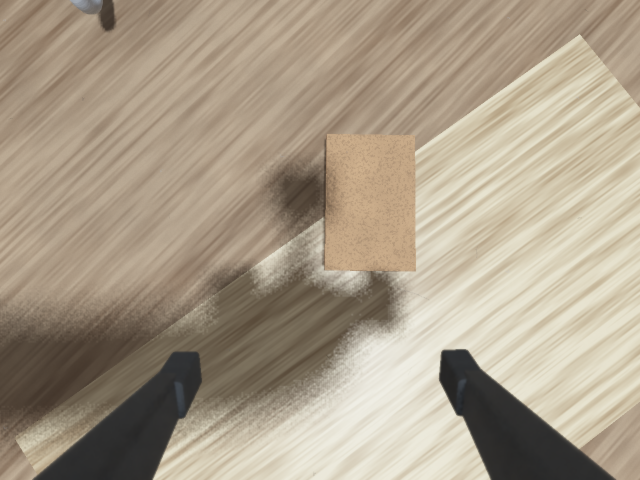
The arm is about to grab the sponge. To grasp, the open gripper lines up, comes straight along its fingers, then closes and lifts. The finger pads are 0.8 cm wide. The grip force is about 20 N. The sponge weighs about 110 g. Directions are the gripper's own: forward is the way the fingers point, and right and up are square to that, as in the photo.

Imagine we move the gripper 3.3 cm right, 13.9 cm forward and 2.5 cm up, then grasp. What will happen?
The fingers miss it, and close on air.

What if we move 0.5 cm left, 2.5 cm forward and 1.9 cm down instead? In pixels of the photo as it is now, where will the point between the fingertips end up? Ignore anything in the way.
[306, 372]

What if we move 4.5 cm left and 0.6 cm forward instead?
[175, 356]
